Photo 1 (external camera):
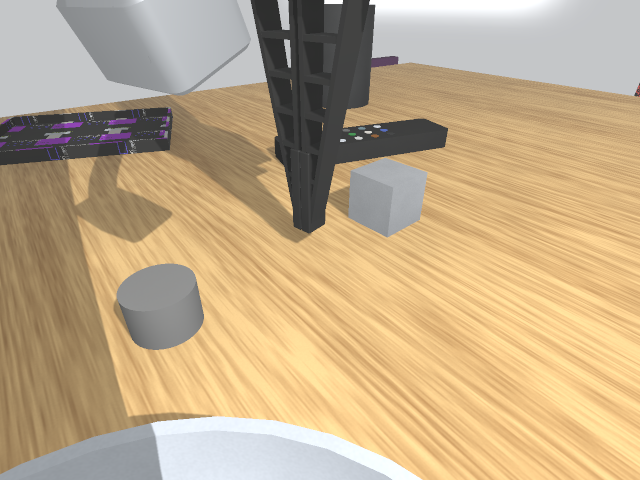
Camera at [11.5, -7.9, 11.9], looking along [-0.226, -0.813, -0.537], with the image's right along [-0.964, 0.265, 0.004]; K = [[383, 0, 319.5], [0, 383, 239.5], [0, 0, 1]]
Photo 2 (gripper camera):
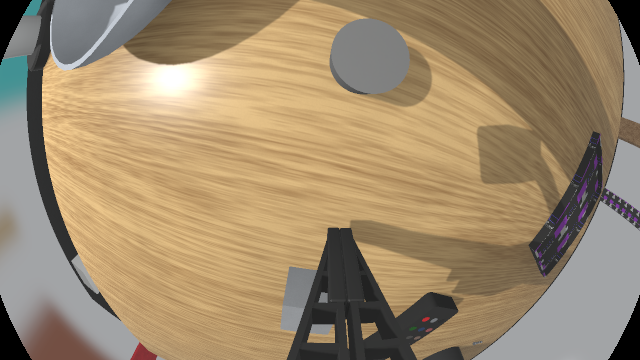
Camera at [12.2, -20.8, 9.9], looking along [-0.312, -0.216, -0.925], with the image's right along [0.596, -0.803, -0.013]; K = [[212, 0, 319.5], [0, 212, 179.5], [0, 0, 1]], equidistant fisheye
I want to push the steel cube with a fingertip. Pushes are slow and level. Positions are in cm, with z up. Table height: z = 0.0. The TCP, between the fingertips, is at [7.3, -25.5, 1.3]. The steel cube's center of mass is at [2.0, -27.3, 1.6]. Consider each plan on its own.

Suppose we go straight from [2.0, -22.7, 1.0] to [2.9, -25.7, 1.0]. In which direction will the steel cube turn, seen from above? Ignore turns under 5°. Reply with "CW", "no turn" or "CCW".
CW

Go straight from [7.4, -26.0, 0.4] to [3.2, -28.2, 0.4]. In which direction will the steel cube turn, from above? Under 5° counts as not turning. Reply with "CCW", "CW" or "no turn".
CW

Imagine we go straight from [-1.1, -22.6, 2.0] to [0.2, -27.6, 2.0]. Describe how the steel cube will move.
It slides, and turns counterclockwise by about 35° (seen from above).

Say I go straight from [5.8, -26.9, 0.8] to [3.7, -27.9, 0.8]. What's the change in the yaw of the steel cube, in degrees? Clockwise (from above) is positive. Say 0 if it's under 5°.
11

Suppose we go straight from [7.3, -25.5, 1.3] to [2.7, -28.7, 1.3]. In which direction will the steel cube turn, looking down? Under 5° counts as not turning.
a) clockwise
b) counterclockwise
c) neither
a

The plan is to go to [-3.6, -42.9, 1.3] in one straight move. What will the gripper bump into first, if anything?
The remote

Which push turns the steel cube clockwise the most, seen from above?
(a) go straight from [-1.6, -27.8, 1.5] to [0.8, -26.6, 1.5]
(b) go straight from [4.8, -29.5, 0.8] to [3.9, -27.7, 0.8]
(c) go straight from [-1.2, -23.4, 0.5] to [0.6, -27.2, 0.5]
(a)
